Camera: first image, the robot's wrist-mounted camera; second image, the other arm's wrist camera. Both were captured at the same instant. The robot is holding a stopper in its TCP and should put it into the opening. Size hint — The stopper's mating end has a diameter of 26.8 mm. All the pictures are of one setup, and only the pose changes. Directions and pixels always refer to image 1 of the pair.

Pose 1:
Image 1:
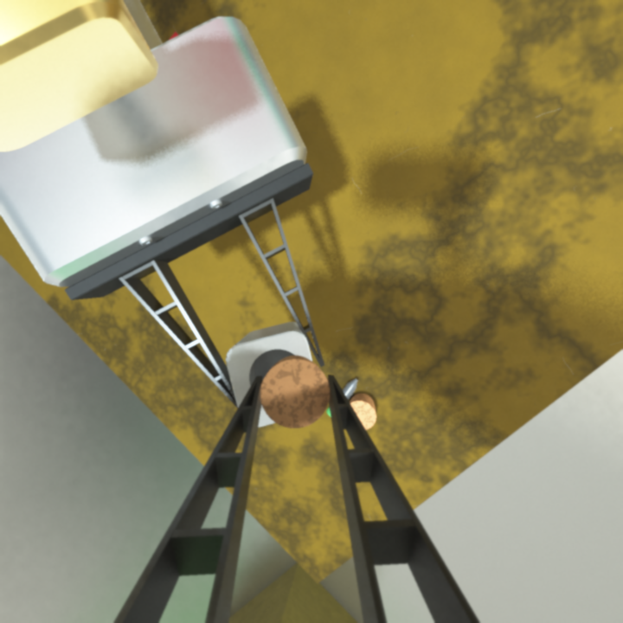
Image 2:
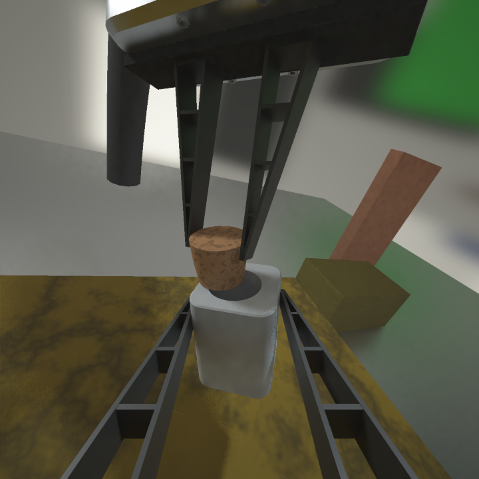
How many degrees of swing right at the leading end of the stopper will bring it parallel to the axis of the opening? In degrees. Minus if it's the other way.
-1

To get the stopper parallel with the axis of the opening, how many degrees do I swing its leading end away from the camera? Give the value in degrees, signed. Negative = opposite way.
-2

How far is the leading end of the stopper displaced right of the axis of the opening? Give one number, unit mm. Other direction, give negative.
8.7

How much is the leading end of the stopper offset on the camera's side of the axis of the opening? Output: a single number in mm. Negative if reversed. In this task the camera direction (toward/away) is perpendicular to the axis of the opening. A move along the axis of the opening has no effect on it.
-0.4

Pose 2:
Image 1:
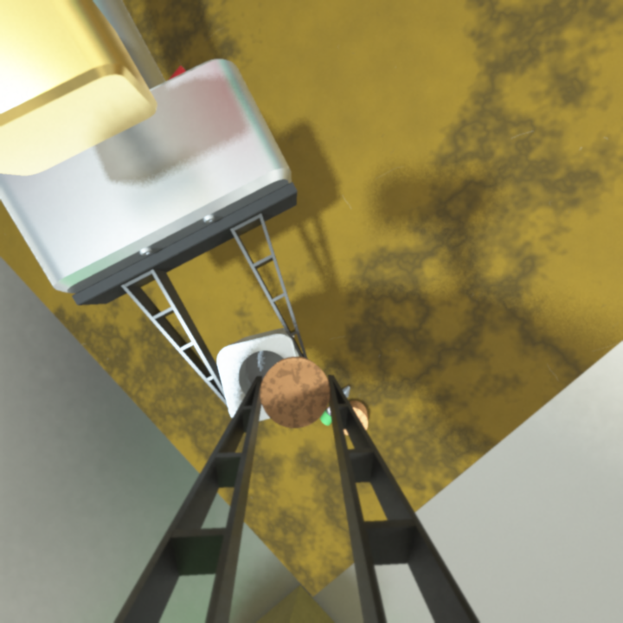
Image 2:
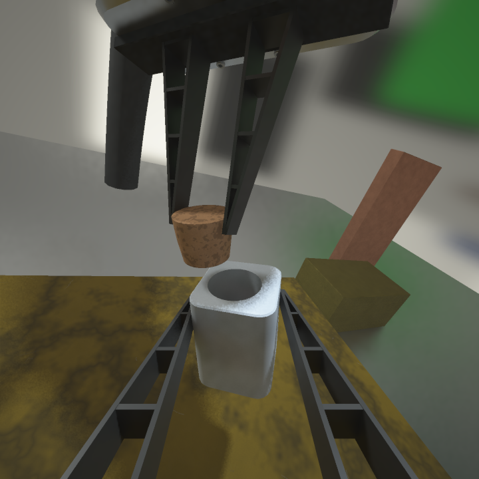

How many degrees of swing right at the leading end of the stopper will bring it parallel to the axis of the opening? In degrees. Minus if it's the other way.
0

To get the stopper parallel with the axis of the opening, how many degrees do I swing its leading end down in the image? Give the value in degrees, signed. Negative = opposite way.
-1

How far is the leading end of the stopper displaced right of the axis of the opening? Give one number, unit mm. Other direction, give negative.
15.9

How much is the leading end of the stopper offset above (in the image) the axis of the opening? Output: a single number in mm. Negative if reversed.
0.4

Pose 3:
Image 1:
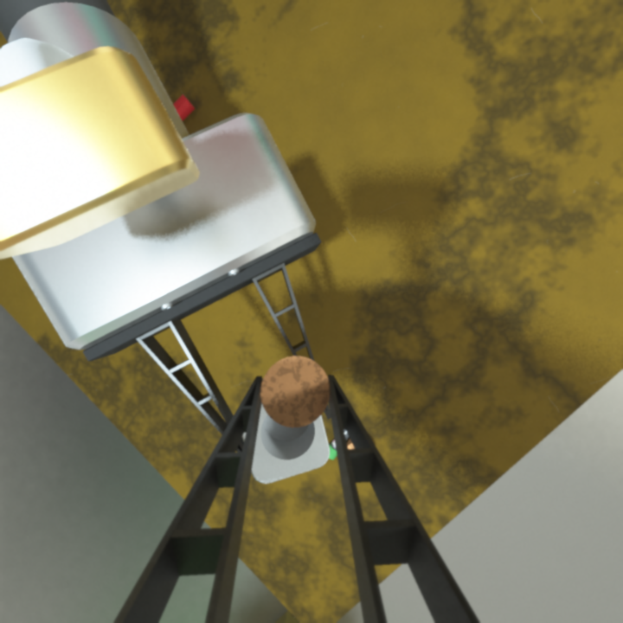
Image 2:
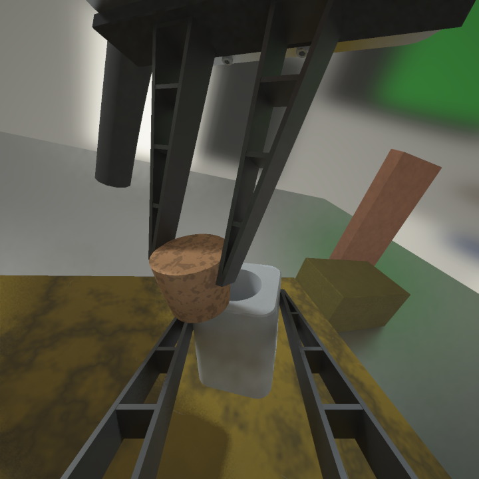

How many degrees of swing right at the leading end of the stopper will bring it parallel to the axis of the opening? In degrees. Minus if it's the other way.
3

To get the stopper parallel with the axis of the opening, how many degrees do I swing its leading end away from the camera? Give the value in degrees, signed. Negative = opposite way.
-5

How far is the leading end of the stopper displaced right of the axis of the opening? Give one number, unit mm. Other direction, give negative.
4.3

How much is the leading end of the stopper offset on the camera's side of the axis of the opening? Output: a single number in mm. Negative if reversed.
25.1
